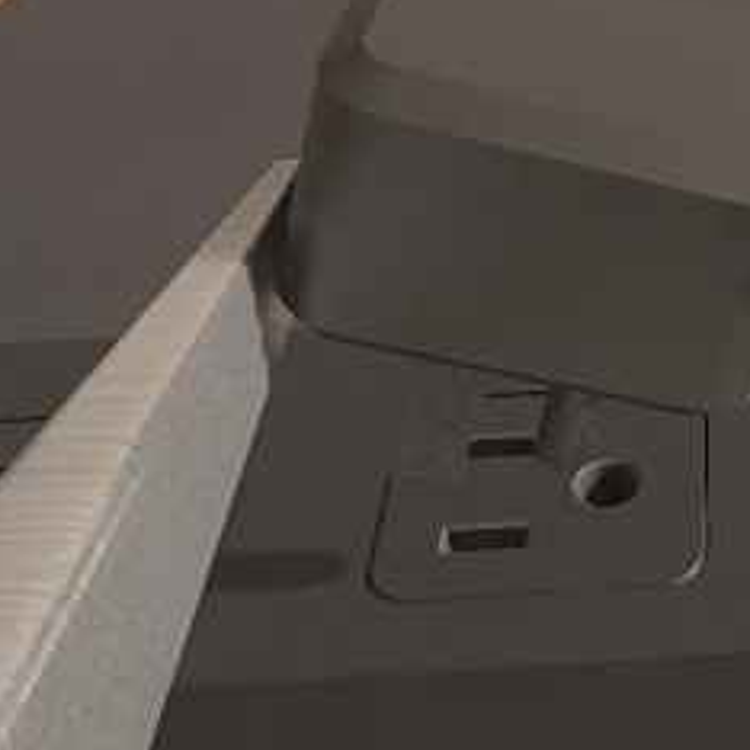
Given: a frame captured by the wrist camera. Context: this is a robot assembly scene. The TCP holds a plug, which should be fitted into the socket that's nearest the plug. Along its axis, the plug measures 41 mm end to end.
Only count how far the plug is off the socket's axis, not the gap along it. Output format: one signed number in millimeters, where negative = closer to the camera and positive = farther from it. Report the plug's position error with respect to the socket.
-8.2
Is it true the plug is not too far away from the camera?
Yes
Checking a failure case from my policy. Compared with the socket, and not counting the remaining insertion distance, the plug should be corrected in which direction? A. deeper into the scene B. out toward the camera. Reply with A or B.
A
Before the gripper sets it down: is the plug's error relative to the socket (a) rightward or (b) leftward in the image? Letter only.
b
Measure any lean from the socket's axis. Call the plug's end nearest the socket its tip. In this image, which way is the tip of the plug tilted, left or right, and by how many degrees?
Left, 17 degrees
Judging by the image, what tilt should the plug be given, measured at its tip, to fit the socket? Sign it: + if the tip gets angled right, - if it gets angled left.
17°
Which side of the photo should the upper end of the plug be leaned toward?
The left.
